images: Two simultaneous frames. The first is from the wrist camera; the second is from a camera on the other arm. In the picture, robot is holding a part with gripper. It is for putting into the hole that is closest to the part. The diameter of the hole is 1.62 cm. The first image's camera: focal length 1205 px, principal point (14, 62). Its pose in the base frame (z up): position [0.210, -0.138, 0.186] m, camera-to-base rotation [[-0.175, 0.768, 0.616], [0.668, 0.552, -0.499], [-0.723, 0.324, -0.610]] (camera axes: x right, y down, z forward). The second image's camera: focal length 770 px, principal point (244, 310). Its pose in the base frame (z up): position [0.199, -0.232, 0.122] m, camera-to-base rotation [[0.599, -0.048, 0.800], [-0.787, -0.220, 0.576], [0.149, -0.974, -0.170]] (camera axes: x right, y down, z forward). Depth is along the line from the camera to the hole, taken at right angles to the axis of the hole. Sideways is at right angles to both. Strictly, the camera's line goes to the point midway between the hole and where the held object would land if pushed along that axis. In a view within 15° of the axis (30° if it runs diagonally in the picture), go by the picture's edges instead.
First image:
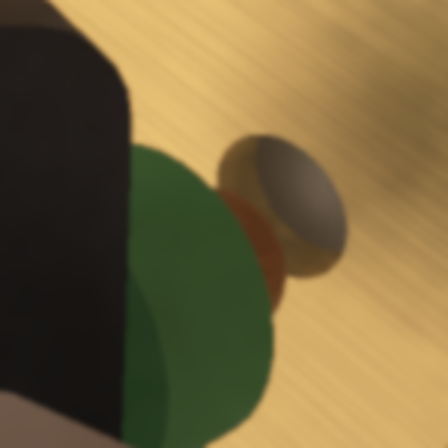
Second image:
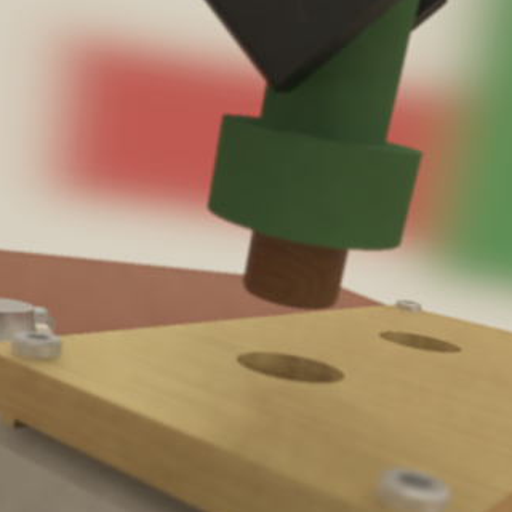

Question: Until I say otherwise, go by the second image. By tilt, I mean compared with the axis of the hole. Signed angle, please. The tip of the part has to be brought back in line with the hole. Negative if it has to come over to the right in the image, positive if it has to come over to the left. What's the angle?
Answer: -2°
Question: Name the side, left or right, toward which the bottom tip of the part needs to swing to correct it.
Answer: right
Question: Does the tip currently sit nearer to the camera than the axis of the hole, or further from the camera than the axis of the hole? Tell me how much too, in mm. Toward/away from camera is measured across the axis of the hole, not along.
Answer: 0.3 mm further
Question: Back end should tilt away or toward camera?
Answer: away
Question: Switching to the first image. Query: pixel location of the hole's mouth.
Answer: (278, 207)
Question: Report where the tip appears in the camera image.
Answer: (229, 256)
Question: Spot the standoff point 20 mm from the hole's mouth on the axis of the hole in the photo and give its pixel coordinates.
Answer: (151, 292)
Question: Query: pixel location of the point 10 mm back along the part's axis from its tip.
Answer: (157, 288)
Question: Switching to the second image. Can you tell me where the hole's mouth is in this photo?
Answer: (290, 366)
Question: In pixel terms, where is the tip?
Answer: (289, 293)
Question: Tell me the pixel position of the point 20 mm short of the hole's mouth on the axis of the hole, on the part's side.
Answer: (312, 232)
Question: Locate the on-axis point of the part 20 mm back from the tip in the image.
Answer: (317, 156)
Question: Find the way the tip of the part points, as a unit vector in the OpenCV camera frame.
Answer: [-0.17, 0.94, 0.30]
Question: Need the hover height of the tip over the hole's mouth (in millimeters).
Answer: 10.7
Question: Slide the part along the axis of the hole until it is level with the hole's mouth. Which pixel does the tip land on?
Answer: (277, 364)
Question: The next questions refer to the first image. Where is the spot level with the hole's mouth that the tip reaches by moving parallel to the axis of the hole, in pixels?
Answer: (294, 212)
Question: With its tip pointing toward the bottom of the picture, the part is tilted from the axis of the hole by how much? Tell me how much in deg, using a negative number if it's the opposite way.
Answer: 7
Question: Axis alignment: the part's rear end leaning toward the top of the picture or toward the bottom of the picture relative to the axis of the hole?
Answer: up
